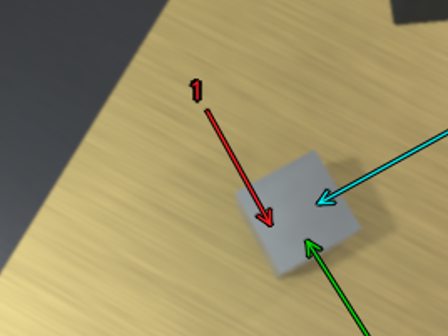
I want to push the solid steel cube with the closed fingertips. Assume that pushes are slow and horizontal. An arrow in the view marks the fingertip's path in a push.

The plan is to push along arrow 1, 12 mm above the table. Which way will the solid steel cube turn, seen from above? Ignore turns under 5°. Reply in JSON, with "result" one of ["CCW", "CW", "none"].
{"result": "CCW"}
